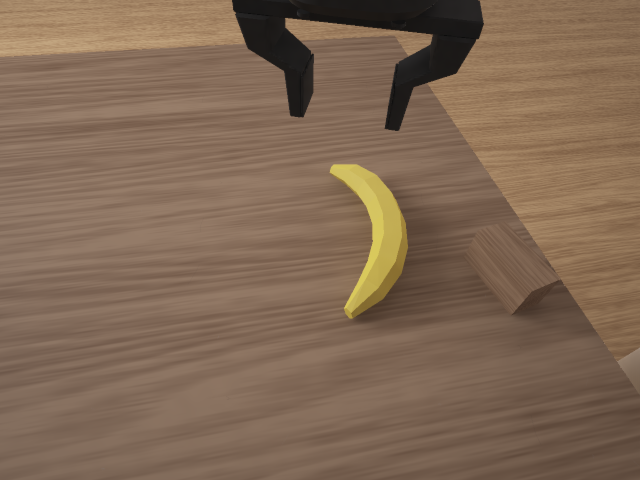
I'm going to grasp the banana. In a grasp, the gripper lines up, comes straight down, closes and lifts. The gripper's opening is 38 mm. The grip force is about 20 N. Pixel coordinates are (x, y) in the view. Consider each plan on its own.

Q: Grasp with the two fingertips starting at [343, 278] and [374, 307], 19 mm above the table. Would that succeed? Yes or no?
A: No

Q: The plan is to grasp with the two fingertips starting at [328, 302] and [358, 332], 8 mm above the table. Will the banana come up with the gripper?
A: No.
